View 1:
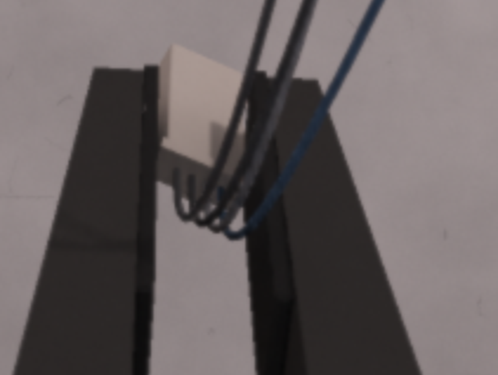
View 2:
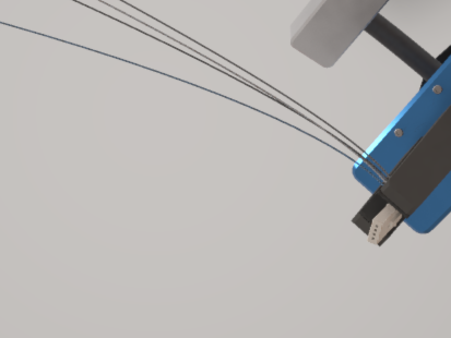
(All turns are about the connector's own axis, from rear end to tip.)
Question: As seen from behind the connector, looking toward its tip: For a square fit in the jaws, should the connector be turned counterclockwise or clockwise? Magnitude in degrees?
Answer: Counterclockwise, 23°

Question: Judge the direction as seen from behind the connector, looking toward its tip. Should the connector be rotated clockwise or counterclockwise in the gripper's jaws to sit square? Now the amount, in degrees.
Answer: Counterclockwise, 23°

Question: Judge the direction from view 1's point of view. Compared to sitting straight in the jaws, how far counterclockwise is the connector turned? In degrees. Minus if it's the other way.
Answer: -23
